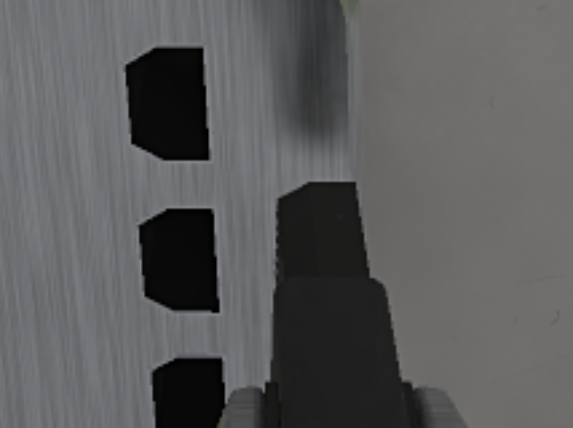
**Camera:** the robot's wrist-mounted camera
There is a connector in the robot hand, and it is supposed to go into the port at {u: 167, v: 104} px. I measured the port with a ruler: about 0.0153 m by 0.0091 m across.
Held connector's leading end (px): [314, 235]
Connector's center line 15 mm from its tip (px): [325, 335]
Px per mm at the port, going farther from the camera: 7.3
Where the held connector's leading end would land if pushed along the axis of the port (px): [314, 162]
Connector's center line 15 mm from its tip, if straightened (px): [313, 332]
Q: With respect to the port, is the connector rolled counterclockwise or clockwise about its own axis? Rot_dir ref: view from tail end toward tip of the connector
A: Clockwise
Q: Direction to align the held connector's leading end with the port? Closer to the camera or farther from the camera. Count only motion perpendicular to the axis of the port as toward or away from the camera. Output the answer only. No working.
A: Closer
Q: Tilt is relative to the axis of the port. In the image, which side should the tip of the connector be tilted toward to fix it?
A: Right
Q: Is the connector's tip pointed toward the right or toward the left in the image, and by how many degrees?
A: Toward the left, 4.4°
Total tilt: 4.5 deg
